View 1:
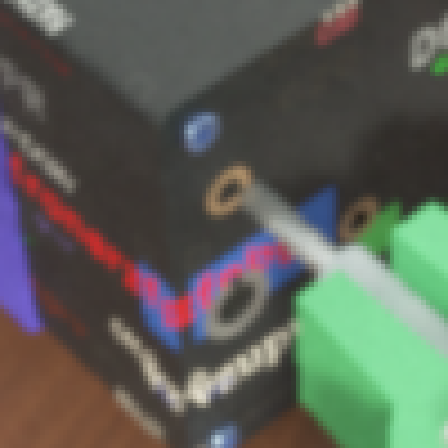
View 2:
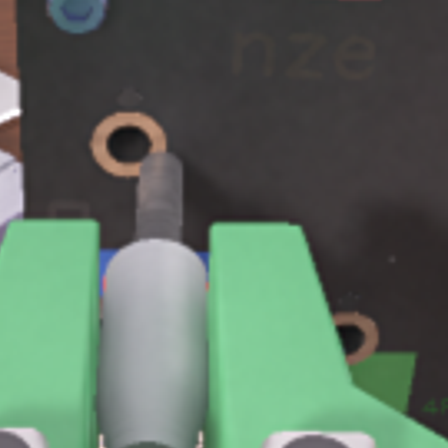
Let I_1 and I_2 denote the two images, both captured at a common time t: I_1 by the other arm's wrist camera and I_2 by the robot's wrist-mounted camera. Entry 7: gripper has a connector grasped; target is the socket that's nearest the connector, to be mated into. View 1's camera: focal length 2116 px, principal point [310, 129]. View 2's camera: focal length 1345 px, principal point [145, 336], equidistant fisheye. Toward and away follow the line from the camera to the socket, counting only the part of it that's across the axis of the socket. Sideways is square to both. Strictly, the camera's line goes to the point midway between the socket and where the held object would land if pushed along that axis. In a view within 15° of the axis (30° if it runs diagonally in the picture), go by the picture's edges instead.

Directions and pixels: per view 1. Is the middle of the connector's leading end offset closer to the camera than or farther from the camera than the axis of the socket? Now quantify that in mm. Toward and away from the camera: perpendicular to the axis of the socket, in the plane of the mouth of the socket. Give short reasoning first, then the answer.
View 1: tip at [248, 191], socket at [228, 191]
View 2: tip at [161, 166], socket at [128, 144]
Let g be the gap along the axis, d the offset away from view 1's camera, and s the offset downward in view 1
s ≈ -1.6 mm
In view 1 it looks 2.0 mm out along the axis: 0.84 g + 0.54 d = 2.0
In view 2 it looks 3.1 mm across the axis (right is positive): 0.51 d - 0.86 s = 3.1
Solving: g = 0.2 mm, d = 3.4 mm
Answer: 3.4 mm farther
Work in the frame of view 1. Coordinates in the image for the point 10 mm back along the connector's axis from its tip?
[298, 236]
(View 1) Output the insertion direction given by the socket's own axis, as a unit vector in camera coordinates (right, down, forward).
[-0.66, -0.52, 0.53]
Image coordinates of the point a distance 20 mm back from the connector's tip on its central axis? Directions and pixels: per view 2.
[155, 296]
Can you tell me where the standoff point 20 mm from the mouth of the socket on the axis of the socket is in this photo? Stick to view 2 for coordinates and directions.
[124, 268]
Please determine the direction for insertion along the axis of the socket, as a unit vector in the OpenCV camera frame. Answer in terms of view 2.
[0.01, -0.61, 0.79]
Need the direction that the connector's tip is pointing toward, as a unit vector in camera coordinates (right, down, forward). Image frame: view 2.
[0.03, -0.63, 0.78]
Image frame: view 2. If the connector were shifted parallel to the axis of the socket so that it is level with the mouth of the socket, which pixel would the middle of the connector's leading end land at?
[161, 165]
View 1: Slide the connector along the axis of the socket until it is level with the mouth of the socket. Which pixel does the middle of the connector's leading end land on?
[247, 190]
